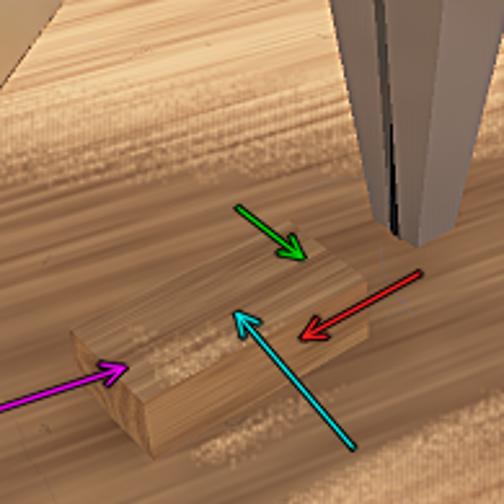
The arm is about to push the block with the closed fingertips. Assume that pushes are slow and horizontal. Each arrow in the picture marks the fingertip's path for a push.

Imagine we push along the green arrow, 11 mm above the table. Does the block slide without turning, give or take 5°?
No.
